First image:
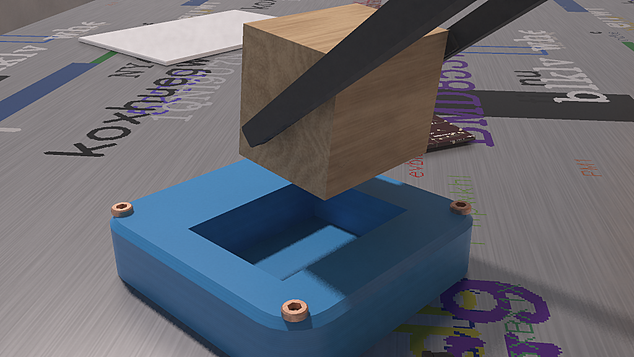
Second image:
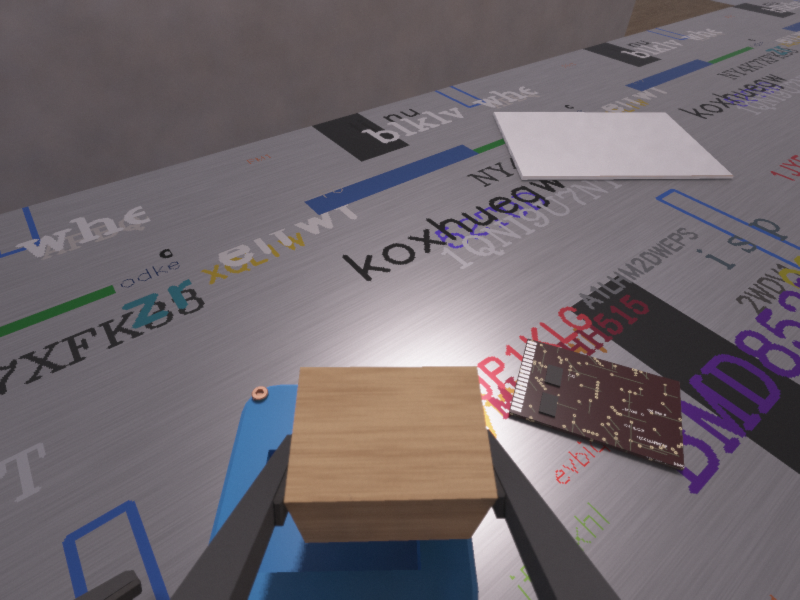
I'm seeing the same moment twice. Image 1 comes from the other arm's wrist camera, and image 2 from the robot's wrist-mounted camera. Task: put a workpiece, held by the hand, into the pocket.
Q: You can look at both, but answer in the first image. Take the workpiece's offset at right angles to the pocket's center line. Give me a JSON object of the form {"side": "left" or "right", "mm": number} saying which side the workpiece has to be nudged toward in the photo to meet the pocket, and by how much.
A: {"side": "left", "mm": 9}
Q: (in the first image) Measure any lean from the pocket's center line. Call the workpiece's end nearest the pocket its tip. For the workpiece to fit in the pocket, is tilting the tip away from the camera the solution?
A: No
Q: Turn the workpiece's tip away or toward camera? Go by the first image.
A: toward
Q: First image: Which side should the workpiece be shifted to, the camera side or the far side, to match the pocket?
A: The camera side, 11 mm.
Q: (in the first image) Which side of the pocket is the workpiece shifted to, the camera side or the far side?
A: The far side, 11 mm.
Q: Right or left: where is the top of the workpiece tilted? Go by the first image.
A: right
